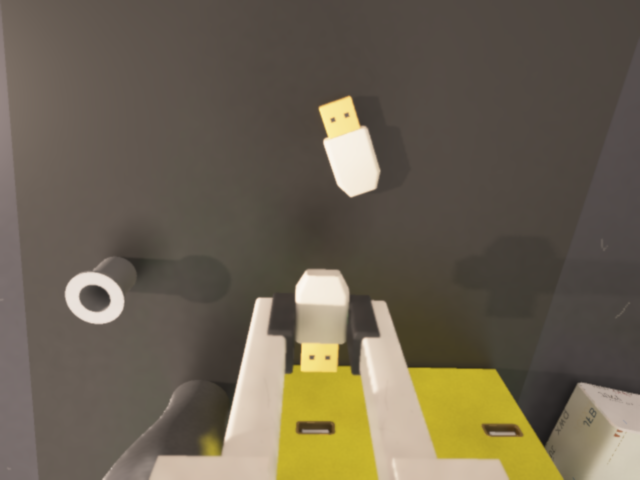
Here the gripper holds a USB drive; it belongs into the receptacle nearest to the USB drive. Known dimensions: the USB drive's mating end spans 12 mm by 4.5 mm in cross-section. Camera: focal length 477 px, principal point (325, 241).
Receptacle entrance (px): (315, 427)
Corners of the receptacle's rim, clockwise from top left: (298, 422), (332, 423), (332, 432), (298, 432)
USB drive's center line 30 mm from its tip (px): (322, 288)
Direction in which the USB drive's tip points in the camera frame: [-0.04, 0.94, 0.34]
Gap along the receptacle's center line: 30.5 mm
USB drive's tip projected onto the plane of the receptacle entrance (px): (315, 440)
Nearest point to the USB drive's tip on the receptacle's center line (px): (318, 357)

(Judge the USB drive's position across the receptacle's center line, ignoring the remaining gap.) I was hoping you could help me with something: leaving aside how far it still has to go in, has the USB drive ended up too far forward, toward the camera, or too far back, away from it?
forward

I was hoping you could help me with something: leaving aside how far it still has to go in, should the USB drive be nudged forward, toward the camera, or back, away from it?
back

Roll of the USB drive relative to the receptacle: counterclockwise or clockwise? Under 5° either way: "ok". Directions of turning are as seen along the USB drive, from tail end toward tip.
ok

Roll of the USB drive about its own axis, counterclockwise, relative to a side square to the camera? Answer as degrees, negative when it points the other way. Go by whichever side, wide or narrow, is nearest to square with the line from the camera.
2.7
